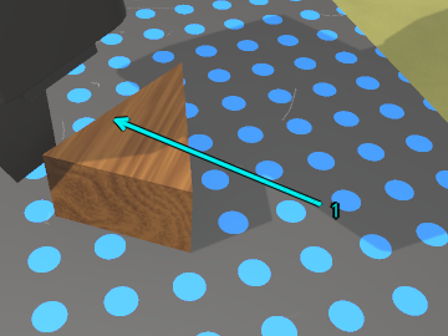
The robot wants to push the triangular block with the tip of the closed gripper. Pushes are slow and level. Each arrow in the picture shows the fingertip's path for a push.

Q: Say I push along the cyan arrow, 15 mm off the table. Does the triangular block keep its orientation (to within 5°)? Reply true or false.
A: false
